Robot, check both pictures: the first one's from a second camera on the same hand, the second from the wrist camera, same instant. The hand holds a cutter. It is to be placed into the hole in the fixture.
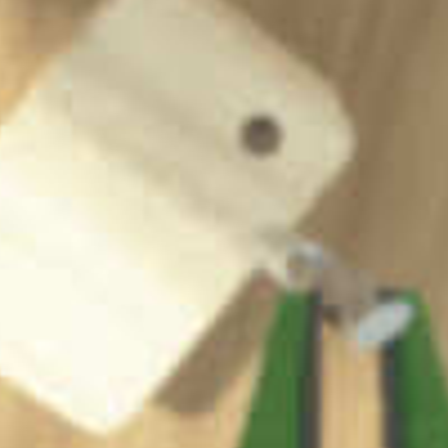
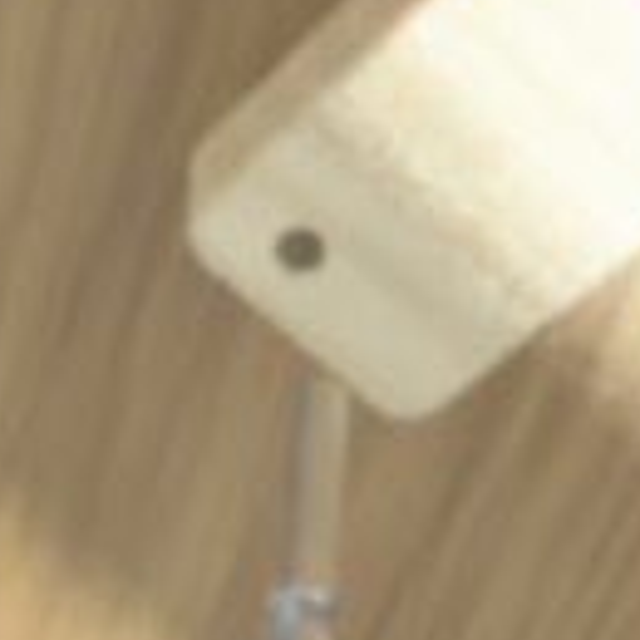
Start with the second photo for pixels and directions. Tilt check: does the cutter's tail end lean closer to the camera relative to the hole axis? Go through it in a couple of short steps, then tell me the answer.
If it were straight, the cutter would be seen about 32° from end-on
It's seen about 44° from end-on
Its tail end leans 44 - 32 = 12° farther from the camera, so its leading end points closer to the camera
=> no

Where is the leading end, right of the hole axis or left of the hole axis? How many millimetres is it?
0.6 mm right

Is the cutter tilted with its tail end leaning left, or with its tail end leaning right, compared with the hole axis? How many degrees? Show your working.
Leading end at x=320, y=393
20 mm back along its center line: x=307, y=541
If it were straight, that would be at x=333, y=507
The difference has a component of 29.1 px left
At about 10.92 px/mm, that's 29.1 / 10.92 = 2.7 mm
Its tail end leans asin(2.7 / 20) = 8° that way, so its leading end points right
=> 8 deg left

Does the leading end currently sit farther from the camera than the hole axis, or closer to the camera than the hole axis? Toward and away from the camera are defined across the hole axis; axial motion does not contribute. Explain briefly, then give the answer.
The second photo: leading end at x=320, y=393, hole at x=300, y=251
The first photo: leading end at x=275, y=246, hole at x=260, y=136
Let g be the gap along the axis, d the offset away from the second photo's camera, and s the offset to the right in the second photo
s ≈ 0.6 mm
In the second photo it looks 14.9 mm out along the axis: 0.44 g + 0.9 d = 14.9
In the first photo it looks 14.0 mm out along the axis: 0.25 g - 0.97 d + 0.05 s = 14.0
Solving: g = 41.5 mm, d = -3.7 mm
=> closer
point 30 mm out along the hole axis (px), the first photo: x=269, y=193
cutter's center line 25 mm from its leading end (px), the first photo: x=307, y=269
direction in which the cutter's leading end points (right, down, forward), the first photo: [-0.20, -0.12, 0.97]
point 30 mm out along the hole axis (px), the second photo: x=312, y=369
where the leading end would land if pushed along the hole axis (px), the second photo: x=301, y=225
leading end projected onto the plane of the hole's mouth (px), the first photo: x=262, y=160

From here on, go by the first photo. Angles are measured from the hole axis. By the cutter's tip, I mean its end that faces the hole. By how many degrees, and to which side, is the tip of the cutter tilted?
7° to the left

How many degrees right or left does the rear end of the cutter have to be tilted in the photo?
7° left.
